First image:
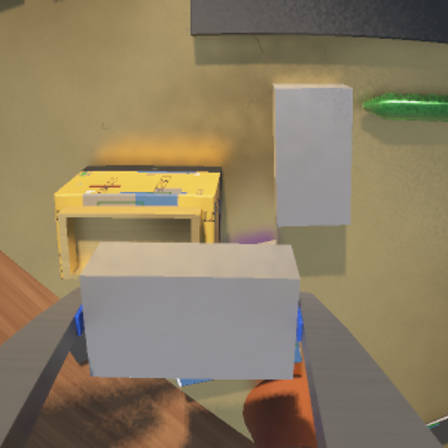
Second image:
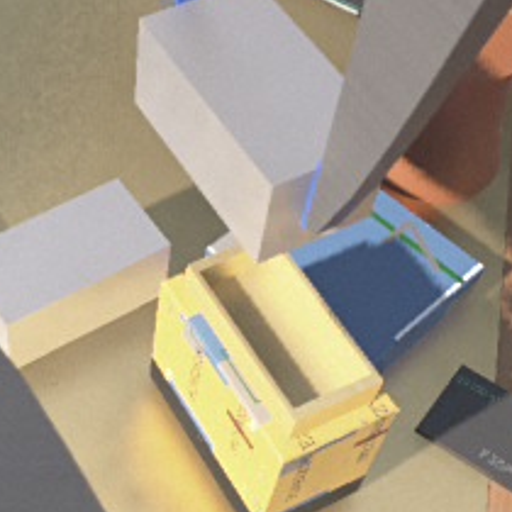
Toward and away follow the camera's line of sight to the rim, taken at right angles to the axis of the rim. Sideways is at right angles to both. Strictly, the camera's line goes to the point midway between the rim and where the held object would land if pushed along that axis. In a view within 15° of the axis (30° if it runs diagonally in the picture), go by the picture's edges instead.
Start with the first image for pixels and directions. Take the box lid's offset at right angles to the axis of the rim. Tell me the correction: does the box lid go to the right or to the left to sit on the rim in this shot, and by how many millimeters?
To the left, 21.9 millimeters

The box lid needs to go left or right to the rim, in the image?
Left

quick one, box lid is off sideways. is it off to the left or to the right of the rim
to the right
